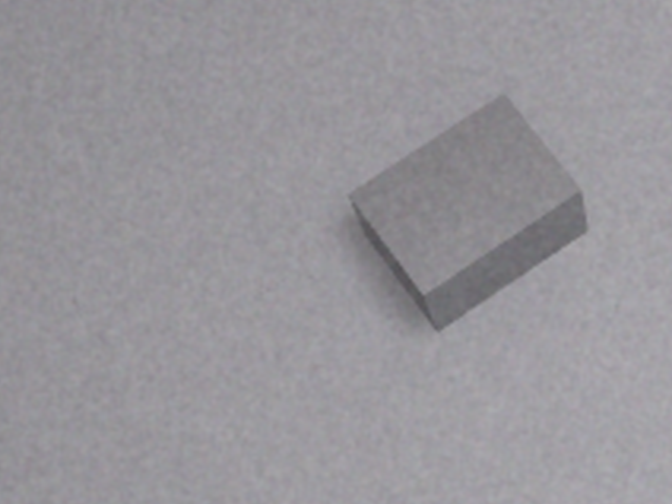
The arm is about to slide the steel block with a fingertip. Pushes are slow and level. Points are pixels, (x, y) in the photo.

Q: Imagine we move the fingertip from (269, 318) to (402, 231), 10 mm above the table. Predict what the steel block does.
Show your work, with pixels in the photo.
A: In the photo, it goes mostly right.
The center of mass is at (470, 212). Projected to the push's height, it's at (472, 218).
The push's line passes above the center of mass.
Pushing right, above the center of mass, turns it clockwise.
Answer: It slides, and turns clockwise by about 5° (seen from above).
